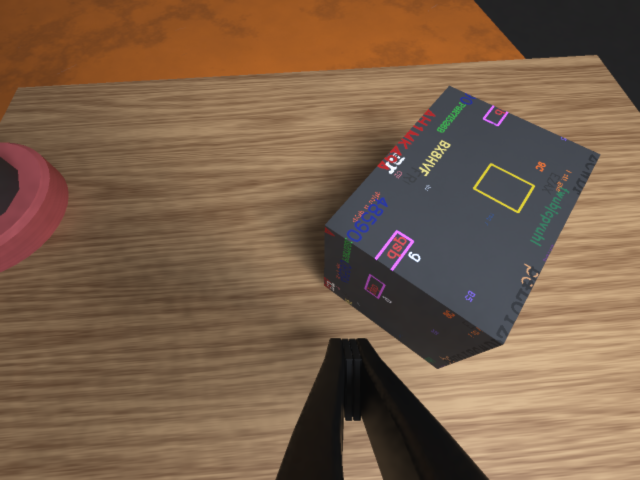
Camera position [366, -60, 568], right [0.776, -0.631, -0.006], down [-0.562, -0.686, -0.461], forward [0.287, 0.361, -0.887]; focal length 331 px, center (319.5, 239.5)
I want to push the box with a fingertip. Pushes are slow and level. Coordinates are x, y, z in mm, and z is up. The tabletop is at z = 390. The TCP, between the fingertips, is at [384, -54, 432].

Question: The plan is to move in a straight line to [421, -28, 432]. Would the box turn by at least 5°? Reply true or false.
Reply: true
